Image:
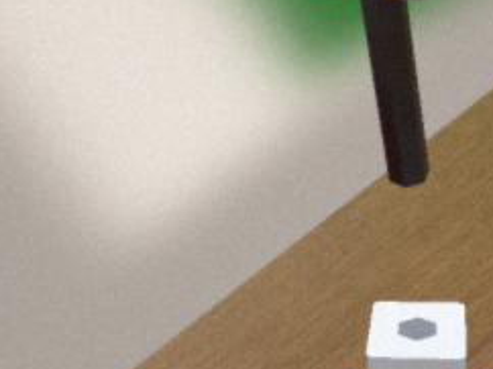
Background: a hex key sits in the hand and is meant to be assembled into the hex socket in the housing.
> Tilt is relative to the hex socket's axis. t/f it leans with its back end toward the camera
true
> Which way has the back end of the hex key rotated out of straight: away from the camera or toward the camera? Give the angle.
Toward the camera, 8.8°
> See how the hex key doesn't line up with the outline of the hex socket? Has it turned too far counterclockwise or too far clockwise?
clockwise
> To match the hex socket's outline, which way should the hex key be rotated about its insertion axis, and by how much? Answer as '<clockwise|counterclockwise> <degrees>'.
counterclockwise 11.5
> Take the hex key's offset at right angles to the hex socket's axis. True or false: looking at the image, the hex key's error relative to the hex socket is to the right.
False
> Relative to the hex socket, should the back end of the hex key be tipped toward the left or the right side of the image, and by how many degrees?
Toward the right side, 6.3 degrees
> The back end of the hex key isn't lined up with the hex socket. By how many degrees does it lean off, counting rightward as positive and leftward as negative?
-6.3°
